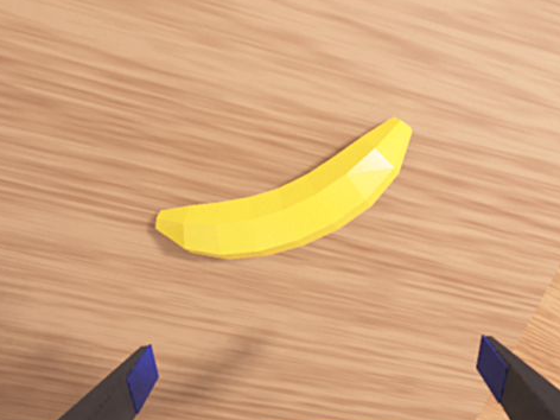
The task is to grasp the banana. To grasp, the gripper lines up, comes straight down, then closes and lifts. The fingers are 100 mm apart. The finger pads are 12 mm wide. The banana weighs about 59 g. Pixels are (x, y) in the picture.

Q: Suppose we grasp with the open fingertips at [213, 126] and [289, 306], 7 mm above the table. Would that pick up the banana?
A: Yes
